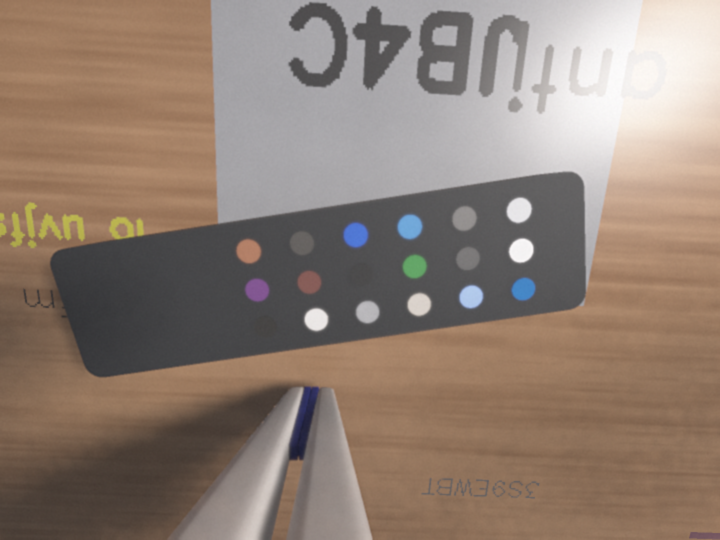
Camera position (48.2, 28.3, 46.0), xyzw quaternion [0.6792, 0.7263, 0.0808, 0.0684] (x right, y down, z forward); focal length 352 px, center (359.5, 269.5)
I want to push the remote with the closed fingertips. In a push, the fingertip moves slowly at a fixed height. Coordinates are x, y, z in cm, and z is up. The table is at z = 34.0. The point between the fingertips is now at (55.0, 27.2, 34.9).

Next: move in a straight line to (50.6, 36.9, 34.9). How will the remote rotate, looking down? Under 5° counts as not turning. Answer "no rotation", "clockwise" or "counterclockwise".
no rotation
